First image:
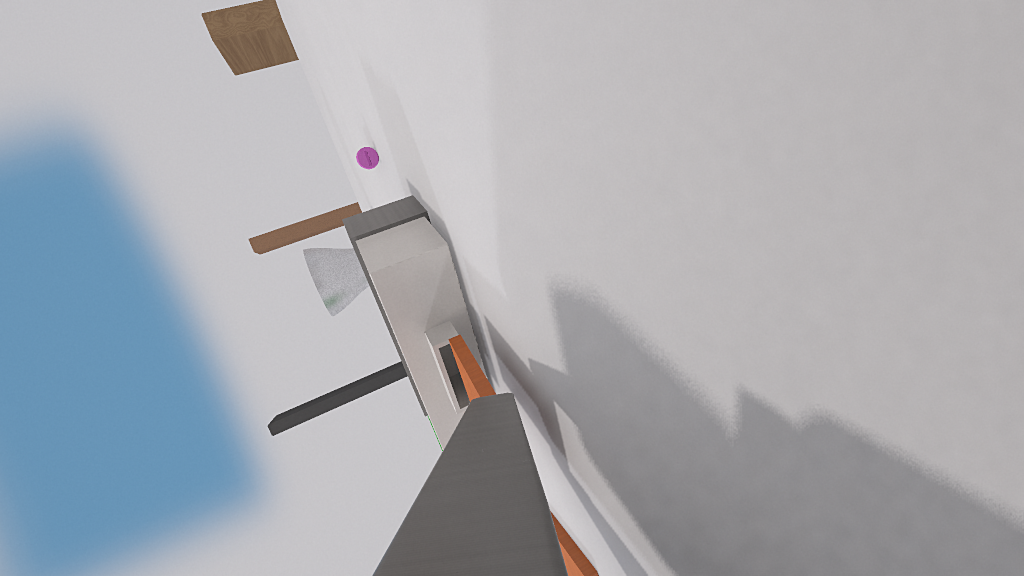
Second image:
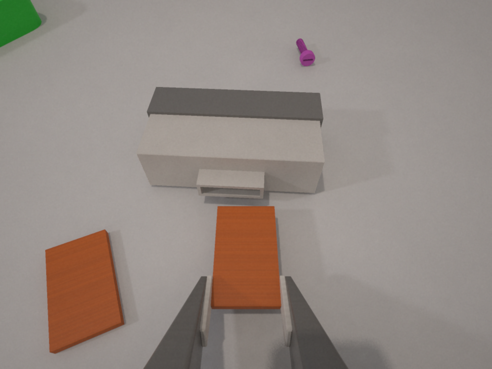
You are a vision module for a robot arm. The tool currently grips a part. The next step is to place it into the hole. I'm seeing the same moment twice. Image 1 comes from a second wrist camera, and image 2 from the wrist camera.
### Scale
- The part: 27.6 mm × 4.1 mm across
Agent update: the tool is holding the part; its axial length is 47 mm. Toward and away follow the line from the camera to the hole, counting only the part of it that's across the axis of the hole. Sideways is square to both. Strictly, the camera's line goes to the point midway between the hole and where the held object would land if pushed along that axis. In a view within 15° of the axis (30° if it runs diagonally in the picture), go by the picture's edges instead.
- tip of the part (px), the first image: (465, 369)
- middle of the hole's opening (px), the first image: (458, 376)
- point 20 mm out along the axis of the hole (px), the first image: (478, 413)
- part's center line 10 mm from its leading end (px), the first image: (474, 386)
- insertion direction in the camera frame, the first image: [-0.41, -0.44, 0.80]
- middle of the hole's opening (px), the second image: (230, 191)
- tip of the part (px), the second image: (245, 208)
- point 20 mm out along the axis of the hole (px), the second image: (226, 227)
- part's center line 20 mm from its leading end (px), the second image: (245, 245)
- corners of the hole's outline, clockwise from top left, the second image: (200, 186), (260, 189), (259, 196), (201, 193)
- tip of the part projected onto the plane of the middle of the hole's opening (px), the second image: (246, 195)
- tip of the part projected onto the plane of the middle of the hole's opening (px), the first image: (457, 356)

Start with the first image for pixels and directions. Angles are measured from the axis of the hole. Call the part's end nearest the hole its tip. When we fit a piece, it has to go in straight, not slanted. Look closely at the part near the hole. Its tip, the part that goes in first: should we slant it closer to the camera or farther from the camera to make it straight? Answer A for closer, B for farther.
A

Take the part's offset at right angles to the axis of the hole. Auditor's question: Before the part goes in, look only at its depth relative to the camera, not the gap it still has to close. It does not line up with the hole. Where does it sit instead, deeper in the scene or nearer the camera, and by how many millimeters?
Nearer the camera, 7.9 mm

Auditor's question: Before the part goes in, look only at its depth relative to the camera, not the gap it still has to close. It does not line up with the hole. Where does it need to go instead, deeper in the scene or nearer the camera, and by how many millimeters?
Deeper in the scene, 7.9 mm

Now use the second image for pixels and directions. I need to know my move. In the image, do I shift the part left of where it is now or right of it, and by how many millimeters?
Left of it, 8.4 mm

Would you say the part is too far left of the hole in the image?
No
